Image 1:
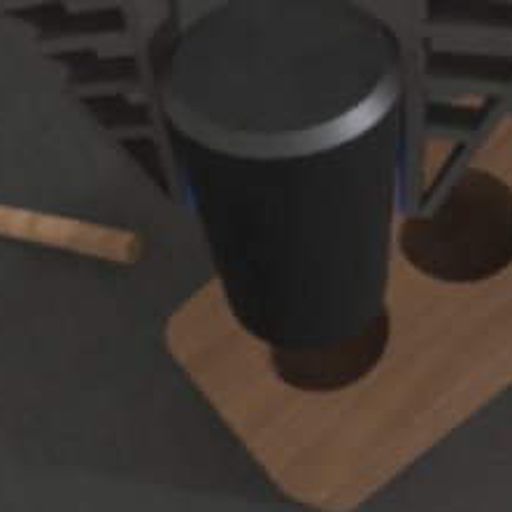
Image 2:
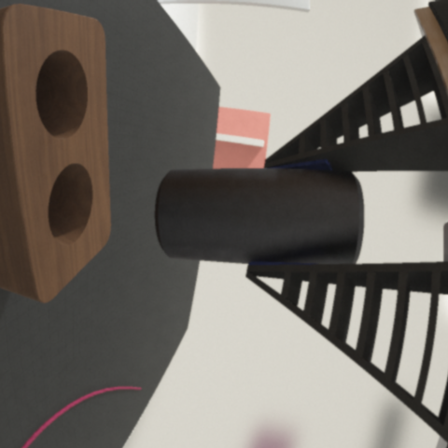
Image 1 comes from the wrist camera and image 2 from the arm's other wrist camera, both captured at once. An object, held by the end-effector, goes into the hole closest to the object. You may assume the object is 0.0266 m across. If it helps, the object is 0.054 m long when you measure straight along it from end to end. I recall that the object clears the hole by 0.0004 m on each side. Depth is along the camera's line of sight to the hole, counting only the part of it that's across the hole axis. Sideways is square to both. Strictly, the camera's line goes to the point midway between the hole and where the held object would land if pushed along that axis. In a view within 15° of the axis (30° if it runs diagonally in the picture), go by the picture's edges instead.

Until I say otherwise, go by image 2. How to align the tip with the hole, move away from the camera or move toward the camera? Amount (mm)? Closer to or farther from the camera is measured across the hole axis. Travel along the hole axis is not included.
toward, 2.4 mm
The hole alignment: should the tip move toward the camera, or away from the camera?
toward
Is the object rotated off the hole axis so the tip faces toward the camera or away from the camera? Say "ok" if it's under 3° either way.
away
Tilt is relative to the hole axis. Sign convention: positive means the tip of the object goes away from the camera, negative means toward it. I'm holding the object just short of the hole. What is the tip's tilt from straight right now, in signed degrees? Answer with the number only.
6.3
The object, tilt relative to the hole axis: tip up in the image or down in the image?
down
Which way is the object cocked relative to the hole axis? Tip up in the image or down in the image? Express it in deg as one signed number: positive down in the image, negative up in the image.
8.2
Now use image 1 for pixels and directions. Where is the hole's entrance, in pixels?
[322, 327]
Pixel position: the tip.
[306, 281]
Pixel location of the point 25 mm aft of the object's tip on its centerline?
[296, 198]
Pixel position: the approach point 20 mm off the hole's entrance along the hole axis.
[304, 295]
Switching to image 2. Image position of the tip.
[169, 213]
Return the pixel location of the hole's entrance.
[72, 204]
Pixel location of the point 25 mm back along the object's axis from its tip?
[253, 216]
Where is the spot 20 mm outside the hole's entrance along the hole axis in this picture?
[128, 213]
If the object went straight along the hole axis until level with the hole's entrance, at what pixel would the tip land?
[77, 199]
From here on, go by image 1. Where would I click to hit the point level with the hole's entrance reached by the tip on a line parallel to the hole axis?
[334, 335]
